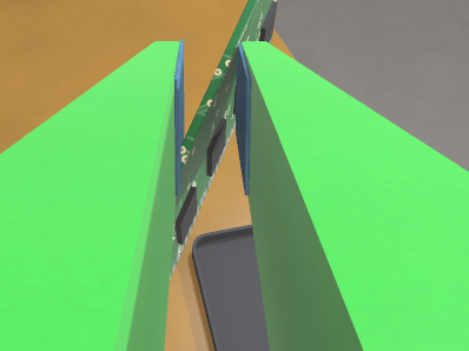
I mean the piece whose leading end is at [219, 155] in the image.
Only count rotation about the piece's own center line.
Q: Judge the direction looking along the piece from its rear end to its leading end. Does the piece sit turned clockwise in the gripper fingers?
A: Yes
